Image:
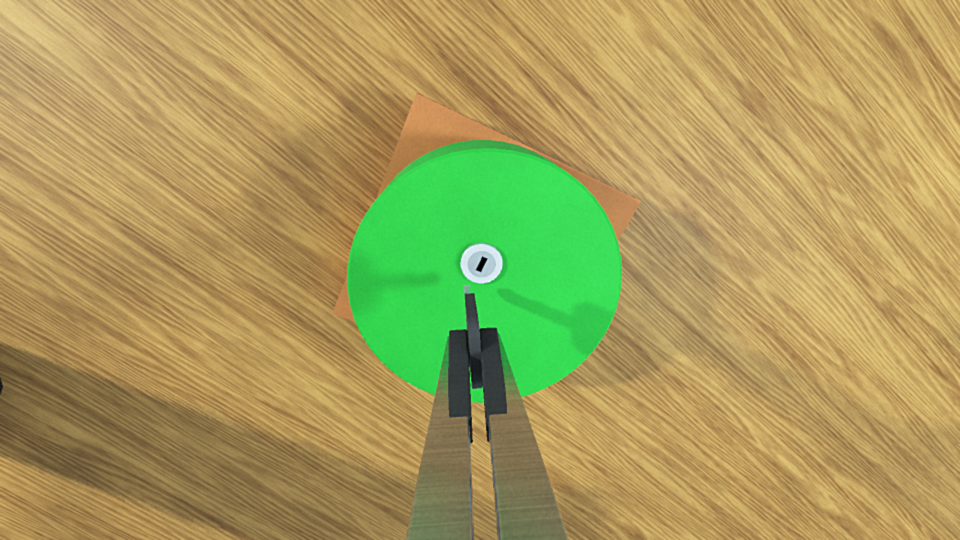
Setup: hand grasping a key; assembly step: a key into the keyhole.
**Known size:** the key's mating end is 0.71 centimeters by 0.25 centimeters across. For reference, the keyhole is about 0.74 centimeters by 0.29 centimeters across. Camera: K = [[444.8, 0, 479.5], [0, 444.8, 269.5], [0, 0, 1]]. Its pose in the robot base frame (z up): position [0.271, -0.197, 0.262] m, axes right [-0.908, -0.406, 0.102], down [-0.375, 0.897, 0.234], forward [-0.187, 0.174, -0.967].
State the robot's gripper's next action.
Roll the key 27° clockwise, as seen from its tail end. Move the key 7.5 mm to the right and 6.2 mm nearer to the camera. Then slide it straight in.
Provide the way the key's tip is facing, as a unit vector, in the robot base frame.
[0.04, -0.14, -0.99]
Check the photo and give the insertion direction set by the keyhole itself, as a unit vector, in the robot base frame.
[0.00, -0.14, -0.99]
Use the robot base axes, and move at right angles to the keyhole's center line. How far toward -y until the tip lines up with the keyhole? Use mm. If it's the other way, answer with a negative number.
9.0
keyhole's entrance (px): [481, 264]
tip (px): [466, 287]
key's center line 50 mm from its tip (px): [474, 348]
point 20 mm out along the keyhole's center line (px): [483, 281]
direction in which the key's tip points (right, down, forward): [-0.08, -0.37, 0.93]
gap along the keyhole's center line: 11.1 mm
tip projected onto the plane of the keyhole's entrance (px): [466, 278]
